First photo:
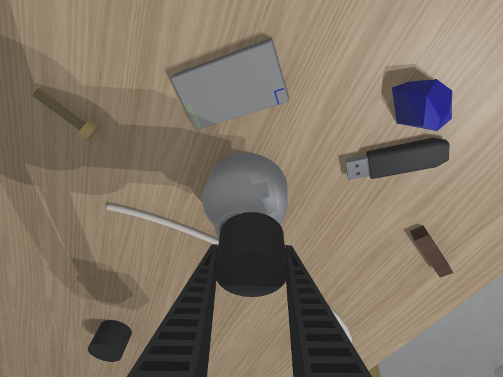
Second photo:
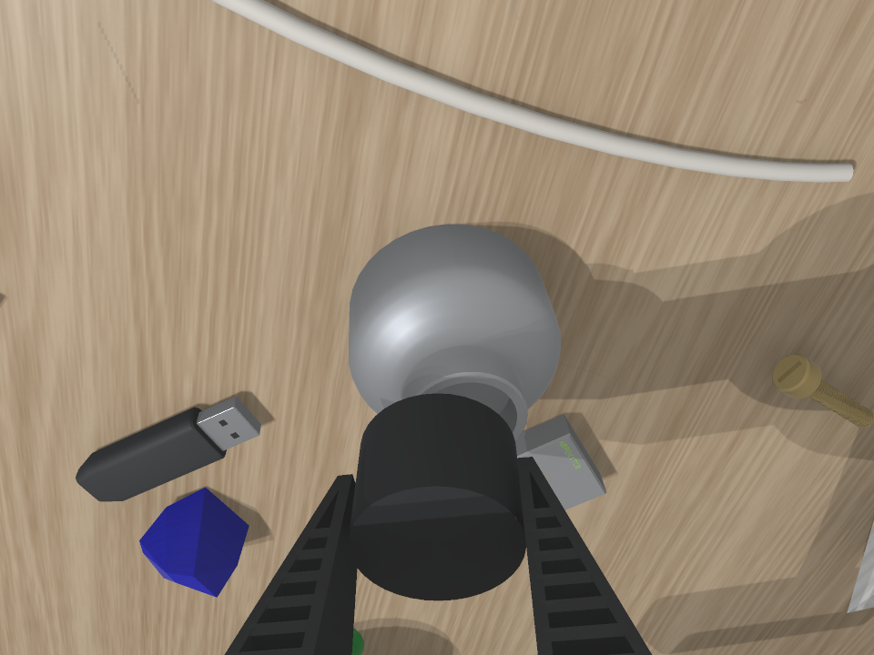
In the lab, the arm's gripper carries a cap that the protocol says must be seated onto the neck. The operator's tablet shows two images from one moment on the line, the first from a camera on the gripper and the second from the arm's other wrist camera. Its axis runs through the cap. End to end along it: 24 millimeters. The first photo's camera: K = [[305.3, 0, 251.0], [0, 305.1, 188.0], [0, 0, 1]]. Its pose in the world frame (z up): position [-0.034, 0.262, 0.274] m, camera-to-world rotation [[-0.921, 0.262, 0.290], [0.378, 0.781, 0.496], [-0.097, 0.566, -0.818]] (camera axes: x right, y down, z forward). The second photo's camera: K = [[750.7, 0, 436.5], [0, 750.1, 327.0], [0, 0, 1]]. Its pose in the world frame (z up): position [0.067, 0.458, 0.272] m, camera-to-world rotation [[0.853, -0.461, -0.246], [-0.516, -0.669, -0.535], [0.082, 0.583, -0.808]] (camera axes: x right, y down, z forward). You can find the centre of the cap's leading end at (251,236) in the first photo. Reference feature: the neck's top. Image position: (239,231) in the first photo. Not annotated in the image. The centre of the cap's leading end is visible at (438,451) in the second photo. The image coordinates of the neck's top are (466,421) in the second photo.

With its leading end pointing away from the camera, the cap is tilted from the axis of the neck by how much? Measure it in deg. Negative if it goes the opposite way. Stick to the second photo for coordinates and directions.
1
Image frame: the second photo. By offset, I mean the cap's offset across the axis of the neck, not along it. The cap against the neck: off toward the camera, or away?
away
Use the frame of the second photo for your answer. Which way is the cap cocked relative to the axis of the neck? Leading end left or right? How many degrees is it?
Right, 5°
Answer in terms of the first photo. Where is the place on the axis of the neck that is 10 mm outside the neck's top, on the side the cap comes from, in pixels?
(237,245)
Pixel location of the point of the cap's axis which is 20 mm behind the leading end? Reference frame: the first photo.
(251,267)
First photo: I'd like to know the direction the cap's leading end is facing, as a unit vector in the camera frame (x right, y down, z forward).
[0.01, -0.58, 0.81]
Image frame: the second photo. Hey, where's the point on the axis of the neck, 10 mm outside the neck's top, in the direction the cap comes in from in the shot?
(472,456)
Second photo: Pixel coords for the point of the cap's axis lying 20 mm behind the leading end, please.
(437,528)
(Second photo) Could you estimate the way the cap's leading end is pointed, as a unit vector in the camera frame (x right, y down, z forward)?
[0.01, -0.58, 0.81]
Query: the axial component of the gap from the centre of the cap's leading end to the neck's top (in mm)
4.9 mm
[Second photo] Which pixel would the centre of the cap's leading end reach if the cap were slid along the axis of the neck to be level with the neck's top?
(436,435)
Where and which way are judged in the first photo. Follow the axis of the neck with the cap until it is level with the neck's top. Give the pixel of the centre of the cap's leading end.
(252,229)
